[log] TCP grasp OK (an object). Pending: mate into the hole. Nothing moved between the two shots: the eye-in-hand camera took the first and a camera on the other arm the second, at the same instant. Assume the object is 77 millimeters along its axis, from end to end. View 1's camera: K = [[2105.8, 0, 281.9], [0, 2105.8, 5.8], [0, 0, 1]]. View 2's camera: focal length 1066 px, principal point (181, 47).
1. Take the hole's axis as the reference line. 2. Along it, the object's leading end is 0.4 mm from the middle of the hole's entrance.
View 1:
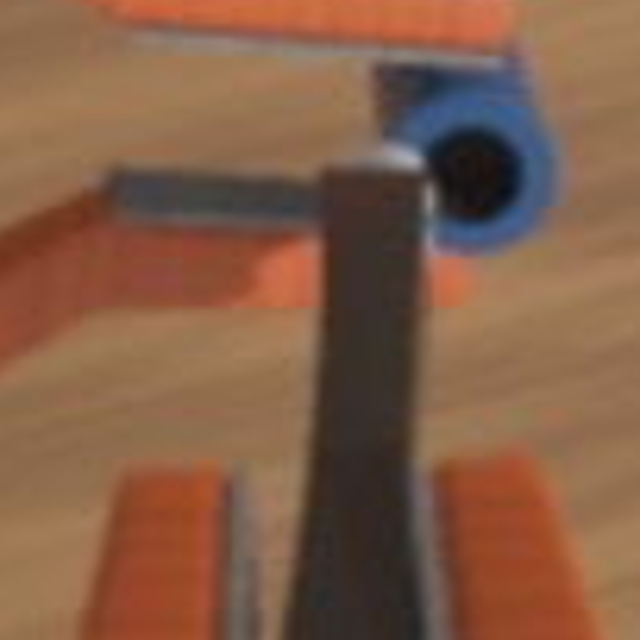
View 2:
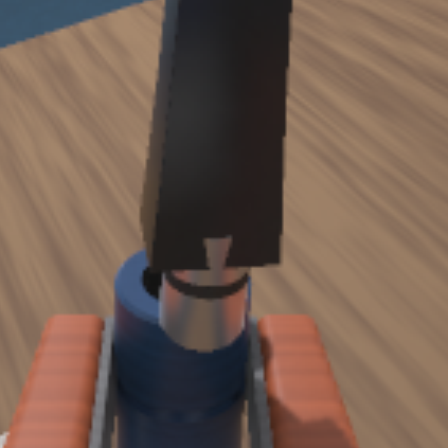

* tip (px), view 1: (380, 189)
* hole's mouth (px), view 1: (470, 176)
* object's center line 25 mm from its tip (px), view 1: (370, 350)
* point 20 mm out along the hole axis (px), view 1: (497, 292)
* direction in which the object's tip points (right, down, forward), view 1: [0.07, -0.30, 0.95]
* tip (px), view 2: (201, 321)
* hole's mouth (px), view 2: (183, 279)
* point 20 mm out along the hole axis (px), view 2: (188, 84)
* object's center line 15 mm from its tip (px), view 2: (213, 178)
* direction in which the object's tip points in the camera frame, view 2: [-0.05, 0.87, 0.48]
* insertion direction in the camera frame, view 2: [-0.02, 0.90, 0.43]
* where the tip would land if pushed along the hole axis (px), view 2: (201, 324)
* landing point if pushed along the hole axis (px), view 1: (380, 187)
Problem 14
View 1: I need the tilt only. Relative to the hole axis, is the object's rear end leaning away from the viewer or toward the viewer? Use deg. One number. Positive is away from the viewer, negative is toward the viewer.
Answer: 1
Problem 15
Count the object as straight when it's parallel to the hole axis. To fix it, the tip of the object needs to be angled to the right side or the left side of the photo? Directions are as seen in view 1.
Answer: It needs to be angled to the left side.
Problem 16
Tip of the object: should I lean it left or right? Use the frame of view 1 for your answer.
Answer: Left.
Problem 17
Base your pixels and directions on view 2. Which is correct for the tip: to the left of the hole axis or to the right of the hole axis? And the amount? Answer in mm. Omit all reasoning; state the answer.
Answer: 1.8 mm right
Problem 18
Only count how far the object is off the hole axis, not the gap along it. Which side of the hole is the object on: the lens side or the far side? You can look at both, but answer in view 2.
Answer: the lens side
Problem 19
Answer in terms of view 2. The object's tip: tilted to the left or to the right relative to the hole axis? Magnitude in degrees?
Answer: 2 degrees left
